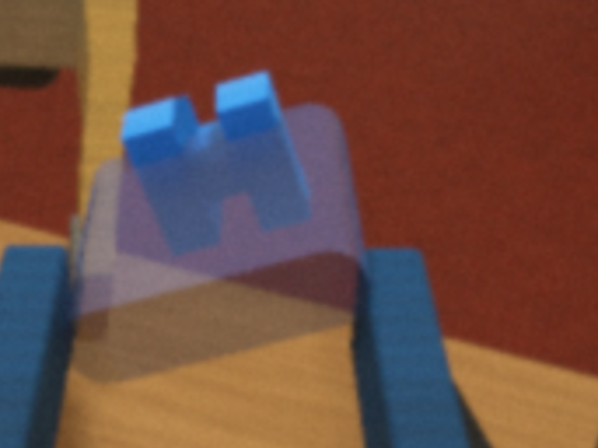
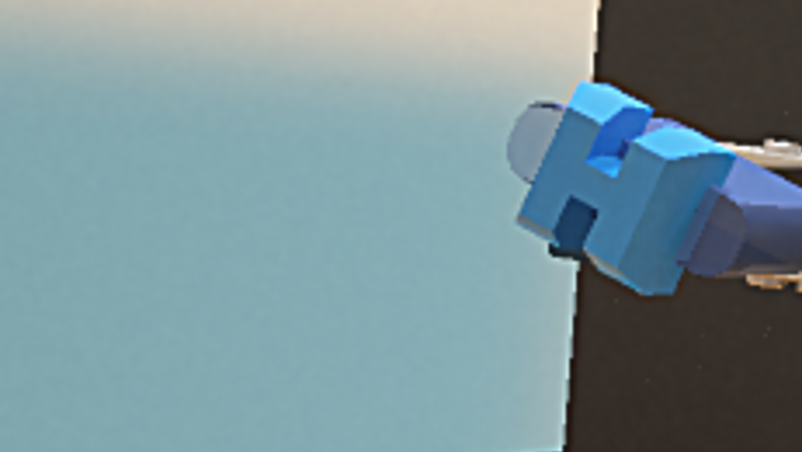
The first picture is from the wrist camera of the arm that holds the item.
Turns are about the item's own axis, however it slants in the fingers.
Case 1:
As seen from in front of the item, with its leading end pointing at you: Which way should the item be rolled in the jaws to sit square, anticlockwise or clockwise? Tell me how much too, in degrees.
20° anticlockwise

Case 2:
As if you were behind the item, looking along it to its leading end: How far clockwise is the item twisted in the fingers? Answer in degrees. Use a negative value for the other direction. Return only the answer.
-20

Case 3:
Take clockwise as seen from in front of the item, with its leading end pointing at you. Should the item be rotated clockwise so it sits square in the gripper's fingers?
No

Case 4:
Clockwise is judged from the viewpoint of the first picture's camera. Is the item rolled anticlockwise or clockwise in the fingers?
Anticlockwise
